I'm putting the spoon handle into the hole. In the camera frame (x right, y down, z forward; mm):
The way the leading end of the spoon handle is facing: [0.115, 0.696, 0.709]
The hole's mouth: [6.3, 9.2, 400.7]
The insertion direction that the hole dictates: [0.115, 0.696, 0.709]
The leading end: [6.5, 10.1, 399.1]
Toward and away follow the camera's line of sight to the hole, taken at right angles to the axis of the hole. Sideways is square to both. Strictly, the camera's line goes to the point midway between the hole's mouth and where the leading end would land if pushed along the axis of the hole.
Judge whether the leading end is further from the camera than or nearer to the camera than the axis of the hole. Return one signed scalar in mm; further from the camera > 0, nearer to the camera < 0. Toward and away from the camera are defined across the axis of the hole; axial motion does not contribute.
-1.7
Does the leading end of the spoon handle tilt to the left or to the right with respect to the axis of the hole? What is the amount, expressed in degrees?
0°
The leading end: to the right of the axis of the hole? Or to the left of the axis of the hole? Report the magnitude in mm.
Right, 0.1 mm
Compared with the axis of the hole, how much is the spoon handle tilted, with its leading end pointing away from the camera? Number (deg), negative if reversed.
0
